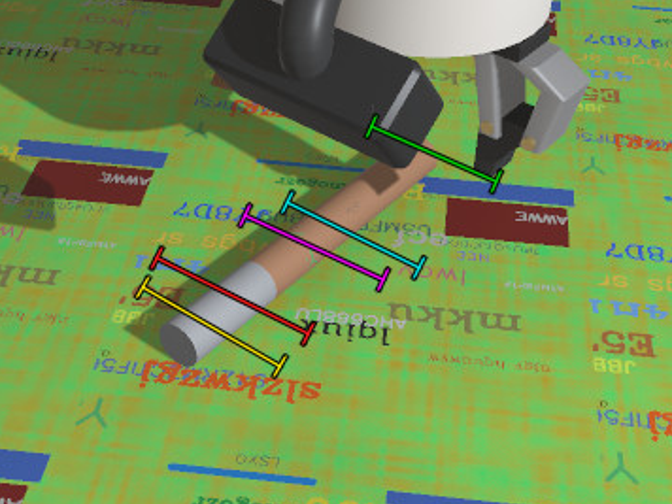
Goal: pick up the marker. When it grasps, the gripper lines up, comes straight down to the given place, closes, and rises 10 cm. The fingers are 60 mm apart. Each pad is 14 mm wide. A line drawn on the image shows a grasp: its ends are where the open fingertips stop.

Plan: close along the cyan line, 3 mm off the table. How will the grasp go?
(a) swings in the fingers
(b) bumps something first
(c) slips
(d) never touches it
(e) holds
e
